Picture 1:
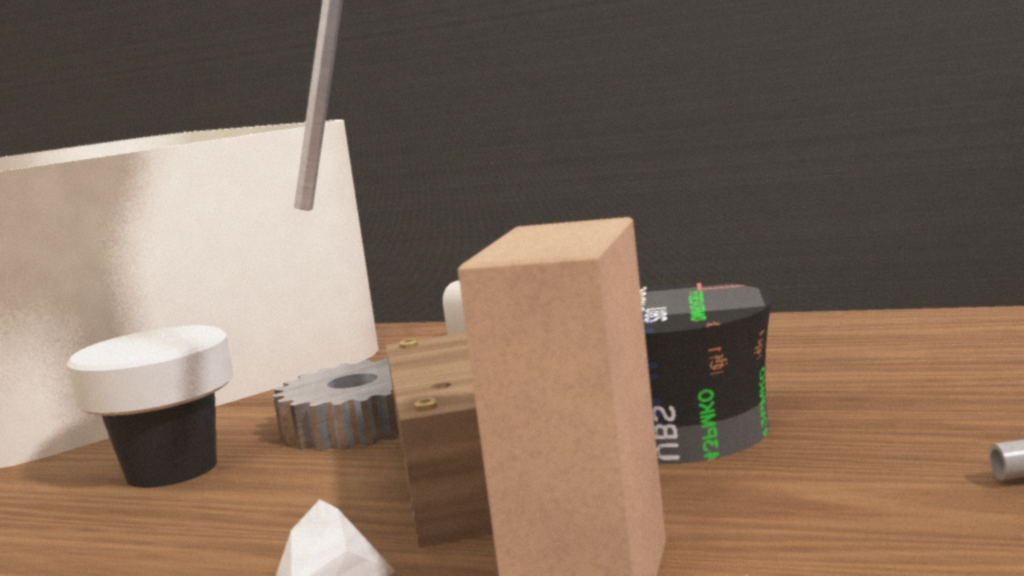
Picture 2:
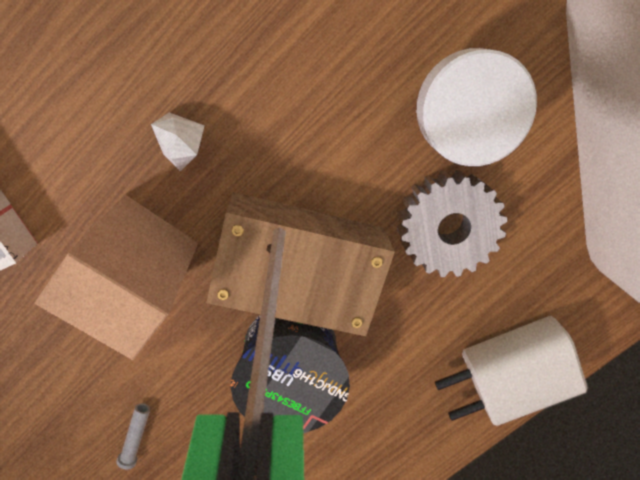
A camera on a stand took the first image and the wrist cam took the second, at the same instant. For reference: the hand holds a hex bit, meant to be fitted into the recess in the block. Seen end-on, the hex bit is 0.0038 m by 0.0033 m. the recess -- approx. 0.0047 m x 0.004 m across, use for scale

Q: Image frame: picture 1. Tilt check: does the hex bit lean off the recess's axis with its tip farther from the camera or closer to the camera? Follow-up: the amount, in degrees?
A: 0 degrees

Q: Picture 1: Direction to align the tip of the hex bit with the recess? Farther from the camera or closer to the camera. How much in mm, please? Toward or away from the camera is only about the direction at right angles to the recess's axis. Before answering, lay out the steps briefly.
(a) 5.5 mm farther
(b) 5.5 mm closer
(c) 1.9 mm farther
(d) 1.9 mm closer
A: Picture 1: tip at (303, 209), recess at (441, 385)
Picture 2: tip at (279, 232), recess at (272, 248)
Let g be the gap along the axis, d the offset away from picture 1's camera, and s the offset to the right in picture 1
s ≈ -22.2 mm
In picture 1 it looks 38.4 mm out along the axis: 0.96 g + 0.27 d + 0.01 s = 38.4
In picture 2 it looks 1.7 mm across the axis (right is positive): 0.99 d - 0.16 s = 1.7
Solving: g = 40.8 mm, d = -1.9 mm
=> c

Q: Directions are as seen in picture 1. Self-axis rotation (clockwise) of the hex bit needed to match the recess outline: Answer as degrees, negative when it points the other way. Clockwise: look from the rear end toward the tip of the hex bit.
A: 13

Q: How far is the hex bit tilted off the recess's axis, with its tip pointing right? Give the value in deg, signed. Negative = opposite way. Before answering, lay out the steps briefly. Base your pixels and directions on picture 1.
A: Tip at (303, 209)
30 mm back along its center line: (324, 56)
If it were straight, that would be at (278, 55)
The difference has a component of 45.8 px right
At about 5.24 px/mm, that's 45.8 / 5.24 = 8.7 mm
Its rear end leans asin(8.7 / 30) = 17° that way, so its tip points left
=> -17
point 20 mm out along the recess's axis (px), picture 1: (428, 292)
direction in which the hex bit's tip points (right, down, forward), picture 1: [-0.17, 0.97, 0.15]
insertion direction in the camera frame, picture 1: [0.12, 0.97, 0.20]
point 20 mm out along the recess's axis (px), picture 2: (270, 271)
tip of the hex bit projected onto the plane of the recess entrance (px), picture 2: (281, 191)
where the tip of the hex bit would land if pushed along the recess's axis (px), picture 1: (334, 405)
